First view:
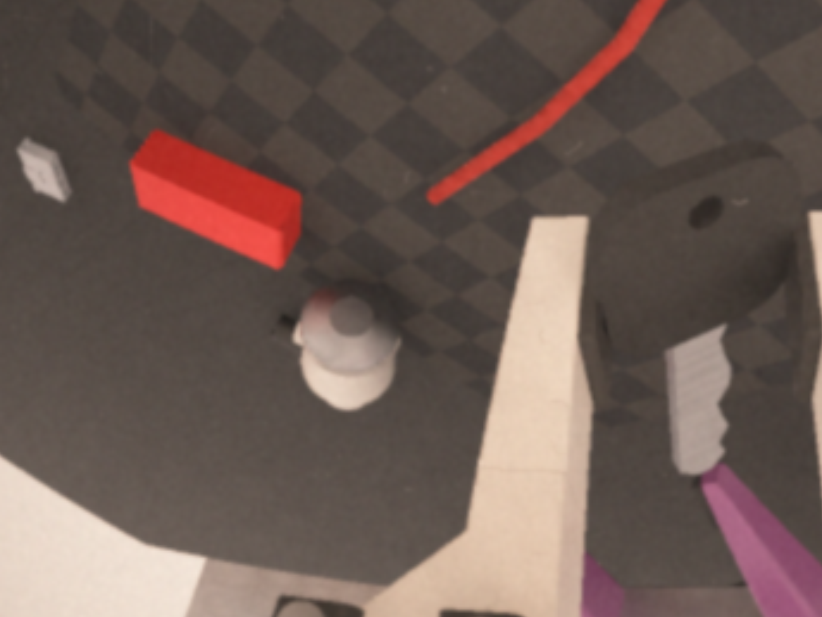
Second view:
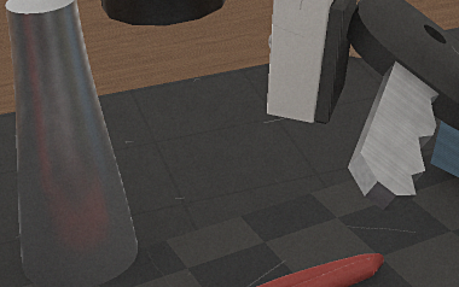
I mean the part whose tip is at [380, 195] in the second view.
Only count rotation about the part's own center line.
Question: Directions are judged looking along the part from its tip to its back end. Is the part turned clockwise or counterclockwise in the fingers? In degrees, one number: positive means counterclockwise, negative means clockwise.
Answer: -28

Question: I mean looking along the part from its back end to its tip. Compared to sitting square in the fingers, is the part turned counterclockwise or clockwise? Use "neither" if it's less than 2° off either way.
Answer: Counterclockwise
